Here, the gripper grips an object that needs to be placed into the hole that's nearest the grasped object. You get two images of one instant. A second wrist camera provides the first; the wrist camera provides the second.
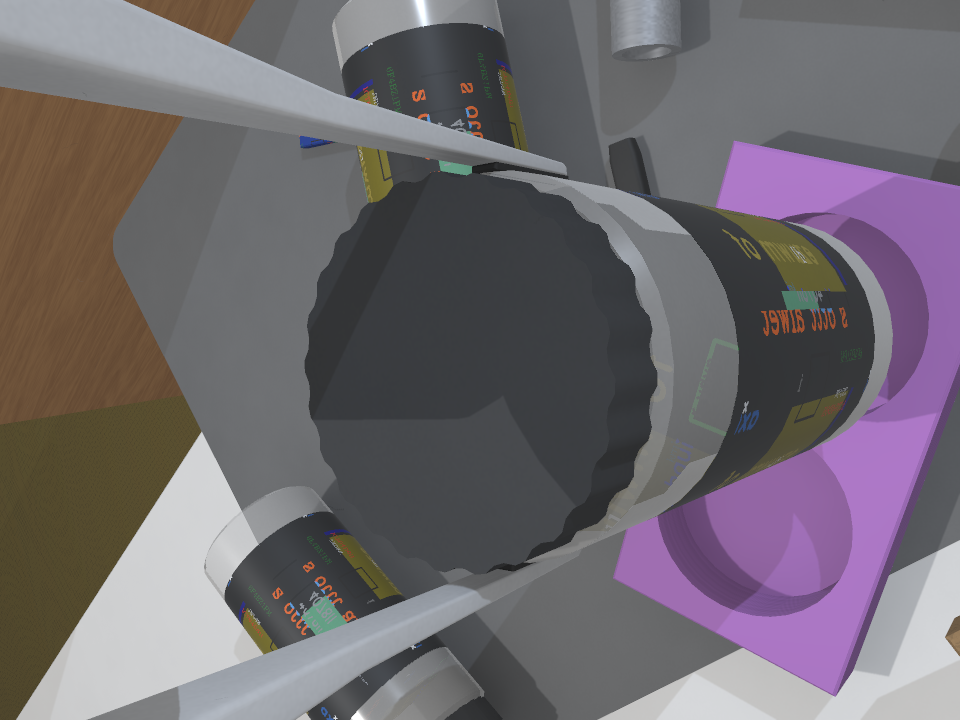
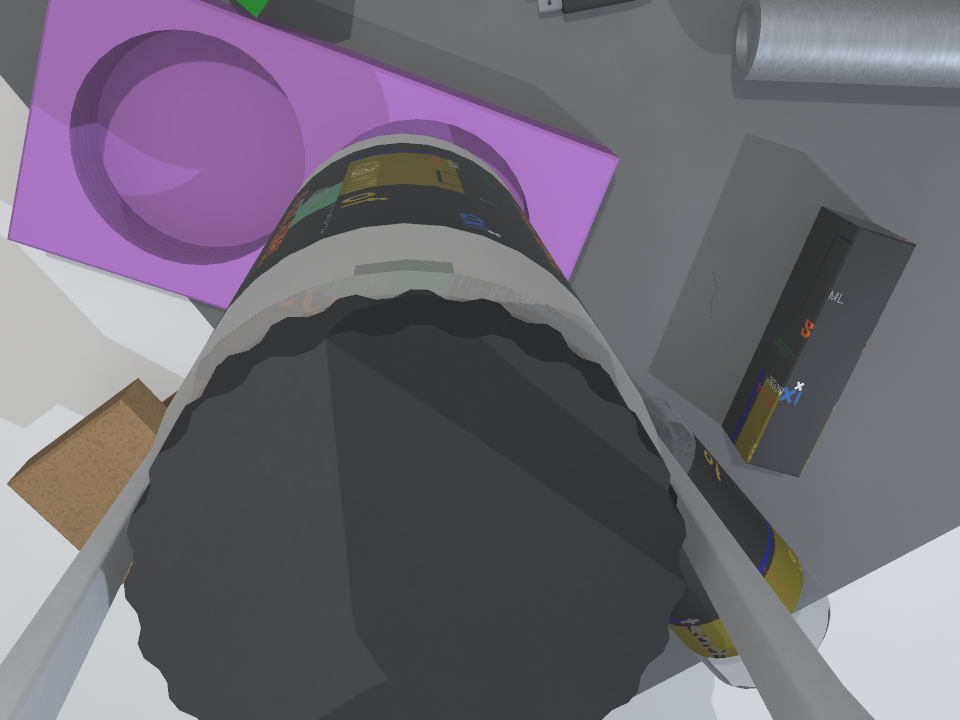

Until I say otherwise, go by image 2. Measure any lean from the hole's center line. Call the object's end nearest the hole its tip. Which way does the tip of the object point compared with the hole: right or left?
Left

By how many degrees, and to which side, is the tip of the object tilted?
3° to the left

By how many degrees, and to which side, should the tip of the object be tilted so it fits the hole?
3° to the right

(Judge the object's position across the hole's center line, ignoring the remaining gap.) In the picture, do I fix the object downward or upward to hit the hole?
Fix it downward in the picture.

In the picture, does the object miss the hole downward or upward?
It misses upward in the picture.

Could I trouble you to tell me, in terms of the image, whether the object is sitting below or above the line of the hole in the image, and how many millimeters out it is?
Above, 1 mm

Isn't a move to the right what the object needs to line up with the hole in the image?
Yes

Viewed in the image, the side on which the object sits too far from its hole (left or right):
Left
